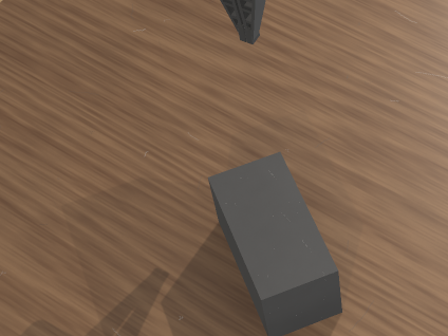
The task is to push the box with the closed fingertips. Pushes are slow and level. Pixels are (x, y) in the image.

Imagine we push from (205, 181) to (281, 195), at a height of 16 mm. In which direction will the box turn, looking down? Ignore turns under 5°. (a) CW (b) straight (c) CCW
a

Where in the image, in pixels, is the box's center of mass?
(275, 244)
